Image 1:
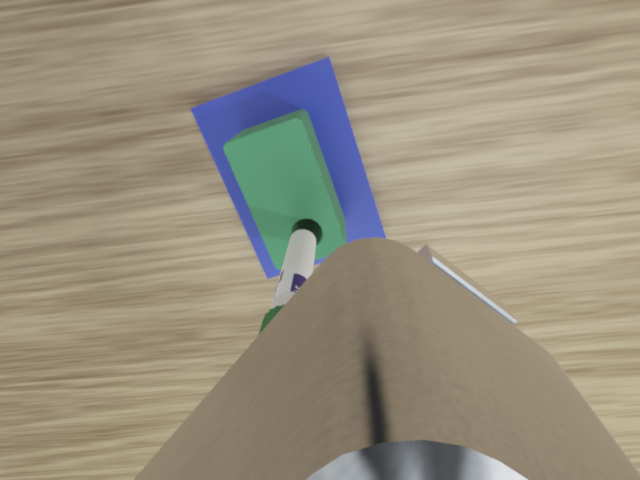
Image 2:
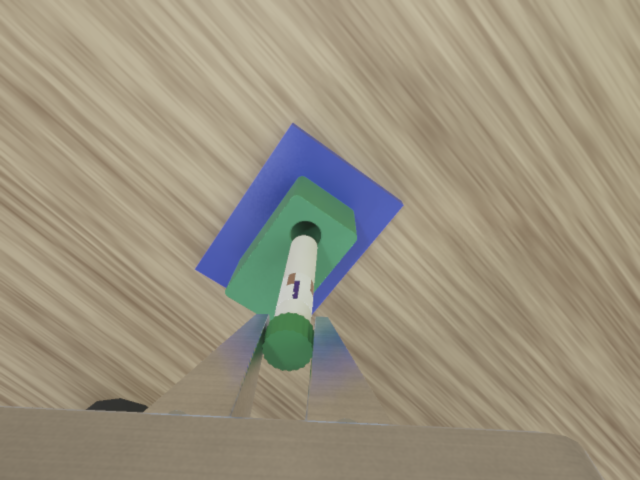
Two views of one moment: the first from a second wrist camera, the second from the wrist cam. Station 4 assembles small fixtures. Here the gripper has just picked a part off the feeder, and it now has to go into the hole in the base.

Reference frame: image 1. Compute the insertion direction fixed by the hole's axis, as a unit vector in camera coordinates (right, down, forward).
[0.02, -0.38, 0.92]
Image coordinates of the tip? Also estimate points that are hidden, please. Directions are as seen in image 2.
[304, 246]
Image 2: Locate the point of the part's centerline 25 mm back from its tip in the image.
[300, 269]
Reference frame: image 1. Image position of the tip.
[303, 240]
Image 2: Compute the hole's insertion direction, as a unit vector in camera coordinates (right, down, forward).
[0.02, -0.38, 0.92]
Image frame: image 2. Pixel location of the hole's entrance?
[305, 235]
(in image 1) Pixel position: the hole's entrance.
[306, 233]
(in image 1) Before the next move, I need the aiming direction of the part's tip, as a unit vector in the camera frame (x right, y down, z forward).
[0.03, -0.39, 0.92]
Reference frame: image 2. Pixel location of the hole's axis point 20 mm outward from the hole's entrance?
[302, 251]
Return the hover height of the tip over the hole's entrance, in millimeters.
11 mm
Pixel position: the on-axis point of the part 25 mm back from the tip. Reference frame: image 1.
[298, 263]
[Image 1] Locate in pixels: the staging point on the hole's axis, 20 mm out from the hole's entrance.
[303, 249]
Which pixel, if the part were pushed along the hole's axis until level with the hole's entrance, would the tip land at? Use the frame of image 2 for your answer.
[305, 237]
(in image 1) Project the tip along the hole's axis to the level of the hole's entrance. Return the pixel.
[304, 232]
